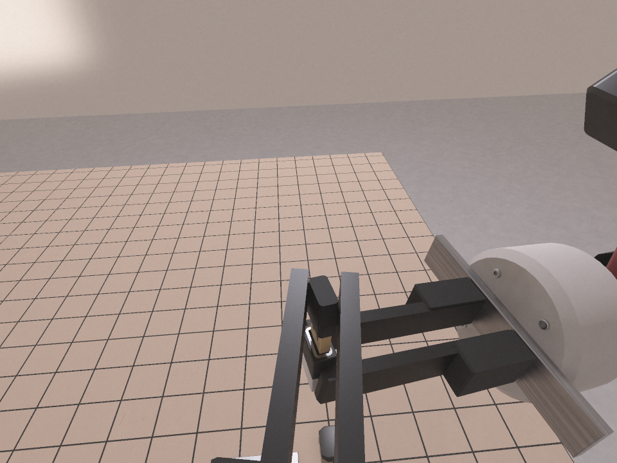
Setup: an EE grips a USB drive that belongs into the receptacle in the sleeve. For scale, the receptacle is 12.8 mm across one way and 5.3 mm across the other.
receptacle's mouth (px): [318, 341]
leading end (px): [320, 340]
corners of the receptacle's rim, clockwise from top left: [308, 330], [319, 327], [329, 352], [317, 355]
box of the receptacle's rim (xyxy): [308, 327, 329, 355]
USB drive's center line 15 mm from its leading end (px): [321, 316]
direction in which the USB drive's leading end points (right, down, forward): [-0.02, 0.78, 0.62]
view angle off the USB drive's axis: 35.8°
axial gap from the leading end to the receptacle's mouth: 3.0 mm
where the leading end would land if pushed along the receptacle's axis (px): [319, 344]
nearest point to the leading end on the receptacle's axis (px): [318, 336]

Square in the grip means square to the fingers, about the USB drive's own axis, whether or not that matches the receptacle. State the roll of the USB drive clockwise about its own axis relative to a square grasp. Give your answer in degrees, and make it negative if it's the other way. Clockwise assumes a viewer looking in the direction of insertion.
-21.9

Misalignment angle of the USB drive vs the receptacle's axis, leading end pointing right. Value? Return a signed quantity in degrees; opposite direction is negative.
0.7

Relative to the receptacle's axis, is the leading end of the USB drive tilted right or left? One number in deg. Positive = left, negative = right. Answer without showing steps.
-0.7

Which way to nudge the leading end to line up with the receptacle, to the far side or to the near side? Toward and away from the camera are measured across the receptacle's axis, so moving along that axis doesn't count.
far side

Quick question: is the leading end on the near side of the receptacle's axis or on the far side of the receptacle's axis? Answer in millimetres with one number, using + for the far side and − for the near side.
-1.6

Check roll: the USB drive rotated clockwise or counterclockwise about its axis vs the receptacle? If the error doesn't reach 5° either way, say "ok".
ok

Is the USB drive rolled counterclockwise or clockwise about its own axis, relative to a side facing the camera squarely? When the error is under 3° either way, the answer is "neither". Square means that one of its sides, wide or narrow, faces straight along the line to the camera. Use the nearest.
counterclockwise

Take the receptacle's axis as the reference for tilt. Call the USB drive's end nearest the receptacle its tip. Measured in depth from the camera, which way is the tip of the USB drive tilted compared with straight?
Toward the camera

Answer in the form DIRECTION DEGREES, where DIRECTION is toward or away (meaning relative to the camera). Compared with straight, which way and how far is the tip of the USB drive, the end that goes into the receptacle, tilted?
toward 2.2
